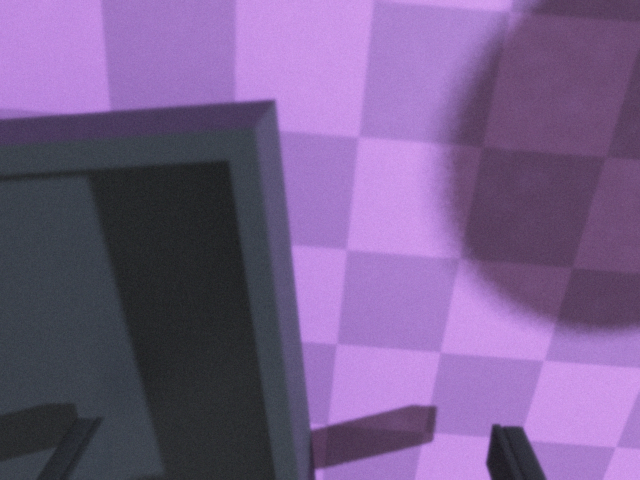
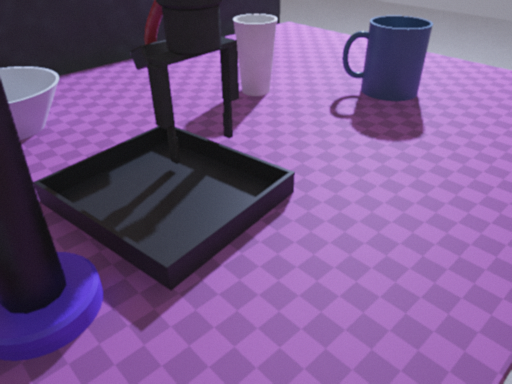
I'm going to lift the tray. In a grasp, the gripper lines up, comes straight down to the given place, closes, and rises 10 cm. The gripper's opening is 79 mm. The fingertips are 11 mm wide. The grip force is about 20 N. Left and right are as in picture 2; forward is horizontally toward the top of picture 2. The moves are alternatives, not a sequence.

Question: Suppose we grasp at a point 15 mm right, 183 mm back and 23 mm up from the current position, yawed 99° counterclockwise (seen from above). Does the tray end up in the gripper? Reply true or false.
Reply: false

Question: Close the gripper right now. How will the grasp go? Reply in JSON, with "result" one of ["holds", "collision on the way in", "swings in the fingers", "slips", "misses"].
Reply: {"result": "holds"}

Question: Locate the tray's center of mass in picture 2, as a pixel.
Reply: (168, 192)

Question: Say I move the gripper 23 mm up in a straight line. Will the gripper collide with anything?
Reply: No.

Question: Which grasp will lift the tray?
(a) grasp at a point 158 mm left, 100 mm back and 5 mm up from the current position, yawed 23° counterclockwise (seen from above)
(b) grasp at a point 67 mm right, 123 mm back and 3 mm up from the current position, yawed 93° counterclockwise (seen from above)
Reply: (b)

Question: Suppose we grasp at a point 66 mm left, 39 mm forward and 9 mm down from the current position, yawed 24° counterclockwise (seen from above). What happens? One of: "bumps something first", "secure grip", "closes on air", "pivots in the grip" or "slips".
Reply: bumps something first

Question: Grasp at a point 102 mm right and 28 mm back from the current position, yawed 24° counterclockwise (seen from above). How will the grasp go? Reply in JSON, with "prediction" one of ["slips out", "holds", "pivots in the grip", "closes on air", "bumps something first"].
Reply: {"prediction": "bumps something first"}

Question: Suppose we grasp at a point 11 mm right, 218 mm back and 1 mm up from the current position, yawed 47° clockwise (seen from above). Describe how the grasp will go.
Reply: A finger catches its edge, and pushes it aside.
